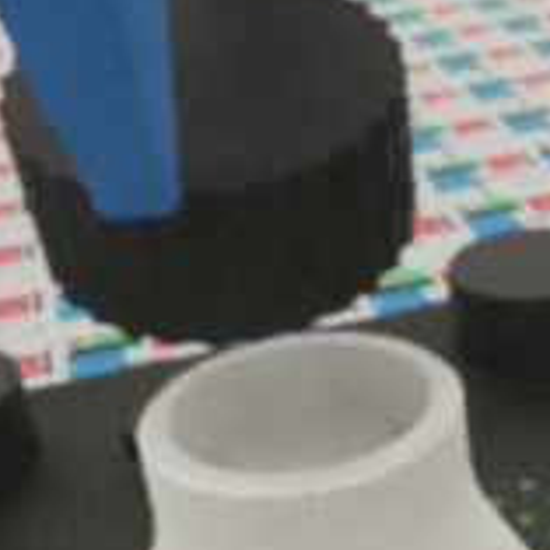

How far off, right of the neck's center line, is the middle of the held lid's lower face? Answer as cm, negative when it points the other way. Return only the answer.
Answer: -0.51
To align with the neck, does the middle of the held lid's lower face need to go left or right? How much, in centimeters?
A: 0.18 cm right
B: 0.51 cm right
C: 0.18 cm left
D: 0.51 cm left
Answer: B
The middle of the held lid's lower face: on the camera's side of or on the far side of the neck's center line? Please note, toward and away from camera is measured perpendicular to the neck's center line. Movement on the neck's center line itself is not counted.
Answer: Far side
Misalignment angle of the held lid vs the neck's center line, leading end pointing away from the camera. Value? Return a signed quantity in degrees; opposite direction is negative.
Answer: 16
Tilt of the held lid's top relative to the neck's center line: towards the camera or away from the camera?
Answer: Towards
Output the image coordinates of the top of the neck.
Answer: [300, 403]
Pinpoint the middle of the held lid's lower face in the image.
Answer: [233, 221]
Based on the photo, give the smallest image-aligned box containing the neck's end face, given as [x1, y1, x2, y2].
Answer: [144, 333, 454, 487]
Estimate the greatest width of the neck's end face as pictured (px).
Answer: 313 px
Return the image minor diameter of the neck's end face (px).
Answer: 148 px
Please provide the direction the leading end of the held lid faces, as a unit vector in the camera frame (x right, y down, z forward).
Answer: [0.01, 0.69, 0.73]
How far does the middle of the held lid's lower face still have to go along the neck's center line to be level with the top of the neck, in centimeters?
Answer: 2.47 cm
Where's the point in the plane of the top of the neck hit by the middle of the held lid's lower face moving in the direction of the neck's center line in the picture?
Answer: [260, 376]
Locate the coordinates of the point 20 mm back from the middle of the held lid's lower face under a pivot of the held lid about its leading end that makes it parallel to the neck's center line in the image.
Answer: [208, 82]
